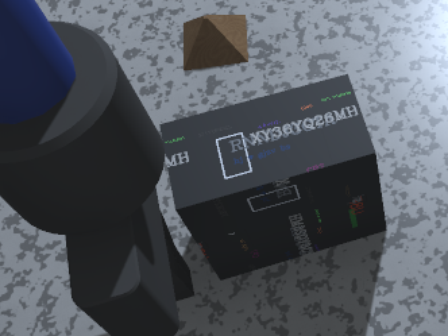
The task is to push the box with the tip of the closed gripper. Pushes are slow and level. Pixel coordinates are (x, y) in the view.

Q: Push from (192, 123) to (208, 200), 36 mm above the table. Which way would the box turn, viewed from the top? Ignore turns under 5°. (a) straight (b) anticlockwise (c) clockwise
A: b

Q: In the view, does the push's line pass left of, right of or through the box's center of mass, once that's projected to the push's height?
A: Left of it

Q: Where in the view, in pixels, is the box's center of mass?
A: (281, 181)
